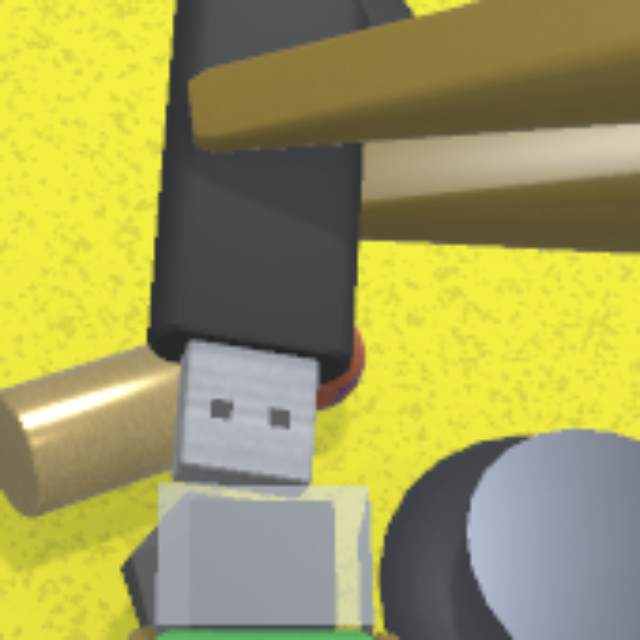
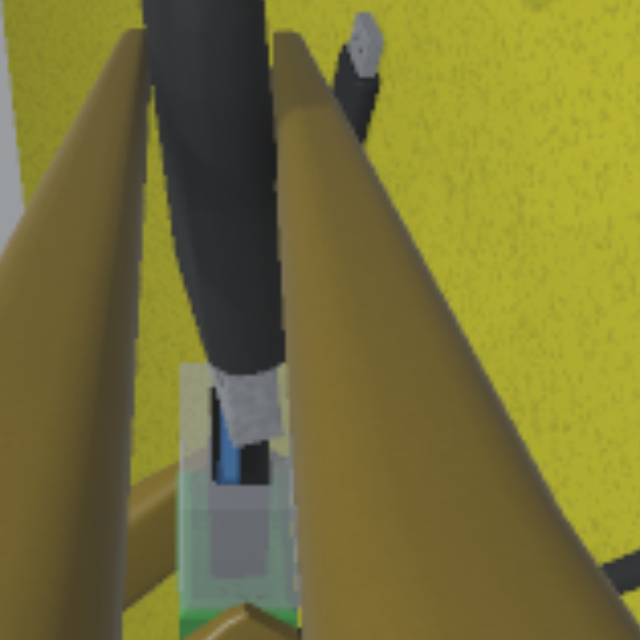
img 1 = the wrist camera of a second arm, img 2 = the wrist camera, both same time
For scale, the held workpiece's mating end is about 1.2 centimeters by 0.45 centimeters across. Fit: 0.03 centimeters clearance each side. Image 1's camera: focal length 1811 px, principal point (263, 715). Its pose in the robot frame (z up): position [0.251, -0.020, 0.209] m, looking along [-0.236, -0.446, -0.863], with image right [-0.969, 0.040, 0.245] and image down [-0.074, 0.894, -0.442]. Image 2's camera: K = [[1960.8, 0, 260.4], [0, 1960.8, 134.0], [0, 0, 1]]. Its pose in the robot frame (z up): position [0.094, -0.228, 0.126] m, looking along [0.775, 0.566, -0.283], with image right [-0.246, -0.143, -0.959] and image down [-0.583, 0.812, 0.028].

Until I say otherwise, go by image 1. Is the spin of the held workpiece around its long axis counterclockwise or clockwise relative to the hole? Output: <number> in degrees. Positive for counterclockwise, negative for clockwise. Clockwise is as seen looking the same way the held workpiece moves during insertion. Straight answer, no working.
11
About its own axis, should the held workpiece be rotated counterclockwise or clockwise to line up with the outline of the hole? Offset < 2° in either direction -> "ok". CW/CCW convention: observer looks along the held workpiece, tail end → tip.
Clockwise
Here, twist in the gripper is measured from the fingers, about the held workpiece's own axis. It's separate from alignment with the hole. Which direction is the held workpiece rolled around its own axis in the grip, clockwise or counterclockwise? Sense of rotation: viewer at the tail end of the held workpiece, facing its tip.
Counterclockwise
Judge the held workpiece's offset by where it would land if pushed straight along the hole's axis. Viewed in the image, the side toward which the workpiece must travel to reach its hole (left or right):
Right
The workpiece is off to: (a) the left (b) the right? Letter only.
a
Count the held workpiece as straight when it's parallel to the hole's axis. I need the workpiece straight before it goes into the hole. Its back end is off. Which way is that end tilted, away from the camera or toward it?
Toward the camera.
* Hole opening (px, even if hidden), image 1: (261, 512)
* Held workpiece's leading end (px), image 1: (241, 482)
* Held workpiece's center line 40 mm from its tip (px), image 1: (268, 87)
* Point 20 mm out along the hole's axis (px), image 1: (258, 317)
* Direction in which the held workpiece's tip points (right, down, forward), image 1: [-0.06, 0.97, -0.25]
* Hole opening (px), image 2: (239, 433)
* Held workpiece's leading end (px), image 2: (243, 393)
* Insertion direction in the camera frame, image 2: [-0.03, 0.80, 0.59]
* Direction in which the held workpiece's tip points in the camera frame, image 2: [0.07, 0.76, 0.65]
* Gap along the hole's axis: 3.1 mm
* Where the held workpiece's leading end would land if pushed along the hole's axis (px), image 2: (242, 419)
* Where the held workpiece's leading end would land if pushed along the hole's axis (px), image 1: (241, 514)
